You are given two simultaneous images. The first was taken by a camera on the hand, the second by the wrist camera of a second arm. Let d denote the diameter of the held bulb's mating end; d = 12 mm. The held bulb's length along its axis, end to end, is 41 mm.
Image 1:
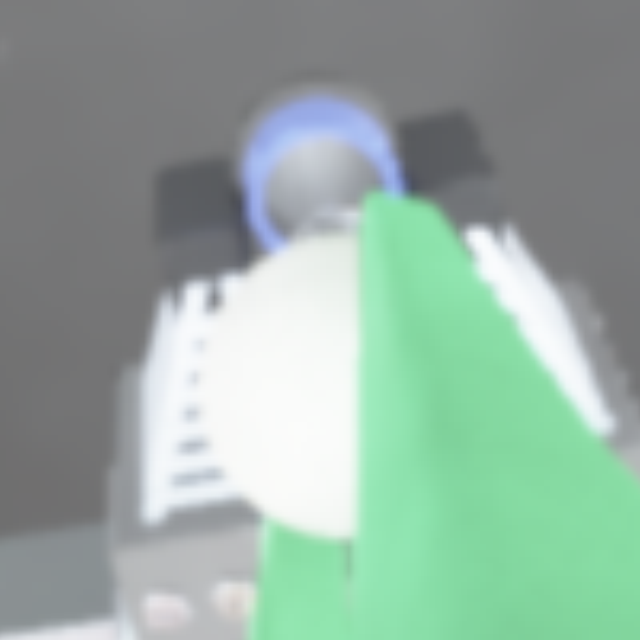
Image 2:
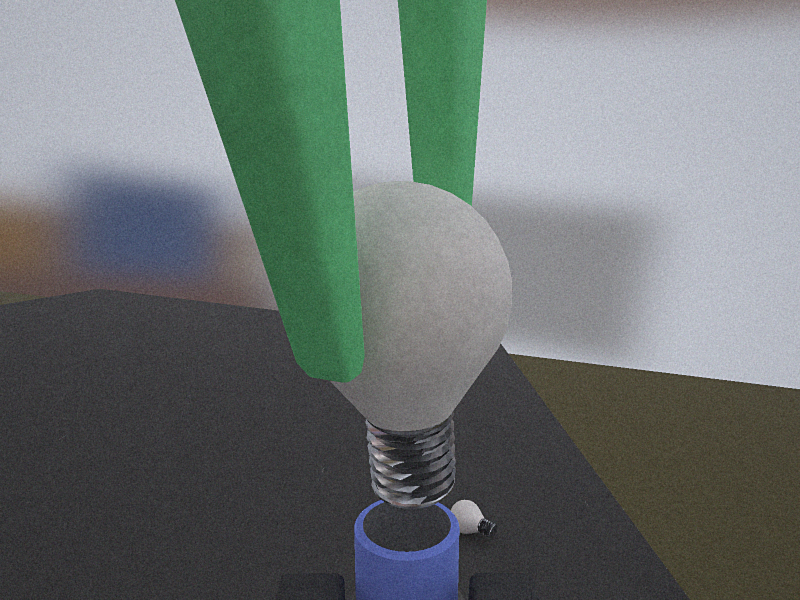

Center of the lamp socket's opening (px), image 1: (324, 197)
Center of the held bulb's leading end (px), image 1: (346, 256)
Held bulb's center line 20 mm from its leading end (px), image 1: (351, 346)
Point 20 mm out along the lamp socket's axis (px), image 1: (335, 248)
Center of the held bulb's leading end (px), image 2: (413, 482)
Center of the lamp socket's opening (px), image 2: (406, 522)
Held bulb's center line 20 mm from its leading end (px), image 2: (404, 350)
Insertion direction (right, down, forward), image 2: [0.00, 0.98, 0.18]
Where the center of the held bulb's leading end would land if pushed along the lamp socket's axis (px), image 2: (413, 540)
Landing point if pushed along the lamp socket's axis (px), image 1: (341, 233)
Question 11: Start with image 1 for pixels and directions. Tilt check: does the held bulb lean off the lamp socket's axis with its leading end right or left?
Right
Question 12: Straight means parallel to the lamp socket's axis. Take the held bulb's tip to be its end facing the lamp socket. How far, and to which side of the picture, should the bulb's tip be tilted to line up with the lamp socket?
2° to the left
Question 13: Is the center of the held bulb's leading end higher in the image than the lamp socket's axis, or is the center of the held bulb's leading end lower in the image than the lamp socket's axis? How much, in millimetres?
3.9 mm lower
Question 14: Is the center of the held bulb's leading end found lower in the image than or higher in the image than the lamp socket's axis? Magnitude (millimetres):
3.9 mm lower
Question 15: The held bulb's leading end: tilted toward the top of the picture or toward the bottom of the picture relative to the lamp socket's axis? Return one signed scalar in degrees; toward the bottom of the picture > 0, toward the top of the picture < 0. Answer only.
-8
